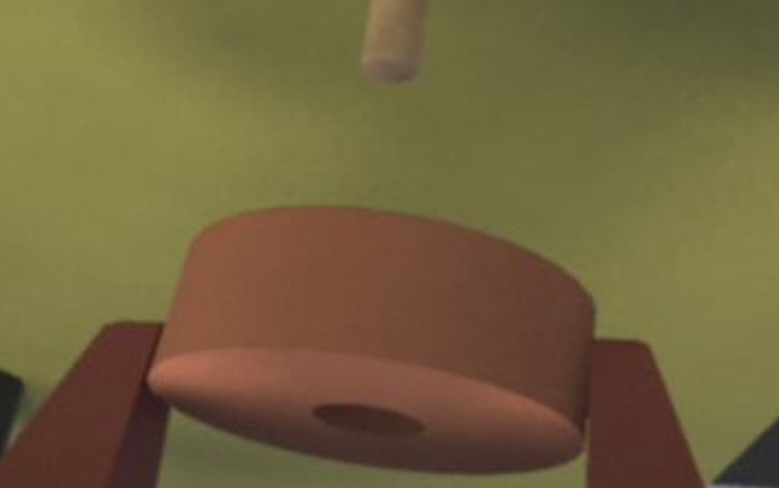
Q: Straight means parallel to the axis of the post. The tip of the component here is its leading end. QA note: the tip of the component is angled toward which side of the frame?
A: Right

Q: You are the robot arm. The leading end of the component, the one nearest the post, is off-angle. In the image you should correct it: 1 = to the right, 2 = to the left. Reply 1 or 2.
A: 2

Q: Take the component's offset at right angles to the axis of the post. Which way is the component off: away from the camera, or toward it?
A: toward

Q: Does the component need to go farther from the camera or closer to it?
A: Farther from the camera, by 0.9 mm.

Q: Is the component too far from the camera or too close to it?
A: Too close to the camera, by 0.9 mm.

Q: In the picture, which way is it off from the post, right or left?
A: right
